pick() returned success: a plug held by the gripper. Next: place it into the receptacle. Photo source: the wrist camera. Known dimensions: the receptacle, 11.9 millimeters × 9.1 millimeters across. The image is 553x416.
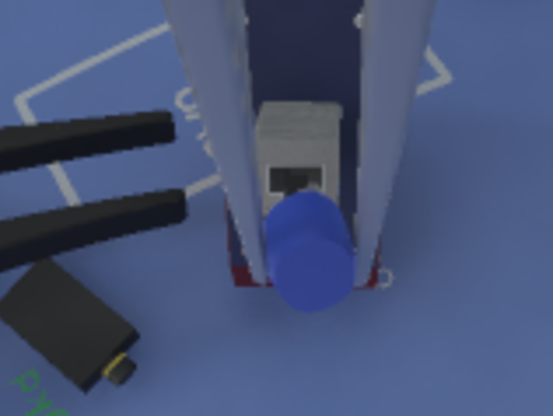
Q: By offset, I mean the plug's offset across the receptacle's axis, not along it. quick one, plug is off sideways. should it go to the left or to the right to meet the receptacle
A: to the left
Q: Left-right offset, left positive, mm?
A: -2 mm
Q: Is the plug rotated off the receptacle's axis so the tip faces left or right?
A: left
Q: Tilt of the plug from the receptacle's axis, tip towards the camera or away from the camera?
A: away
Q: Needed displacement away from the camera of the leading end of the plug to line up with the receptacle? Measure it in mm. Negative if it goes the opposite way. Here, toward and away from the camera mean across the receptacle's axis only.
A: 1
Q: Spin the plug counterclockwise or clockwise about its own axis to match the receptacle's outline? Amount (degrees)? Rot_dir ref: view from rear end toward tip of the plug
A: 28° clockwise
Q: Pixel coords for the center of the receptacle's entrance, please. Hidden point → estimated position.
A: (295, 179)
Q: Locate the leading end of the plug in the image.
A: (299, 206)
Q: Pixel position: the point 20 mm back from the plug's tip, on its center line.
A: (305, 234)
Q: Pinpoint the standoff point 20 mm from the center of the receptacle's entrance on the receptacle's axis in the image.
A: (290, 217)
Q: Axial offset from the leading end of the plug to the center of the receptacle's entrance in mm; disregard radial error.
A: 15 mm
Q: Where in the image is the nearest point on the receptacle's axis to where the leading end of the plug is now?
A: (291, 208)
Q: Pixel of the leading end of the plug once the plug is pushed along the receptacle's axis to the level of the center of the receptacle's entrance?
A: (302, 177)
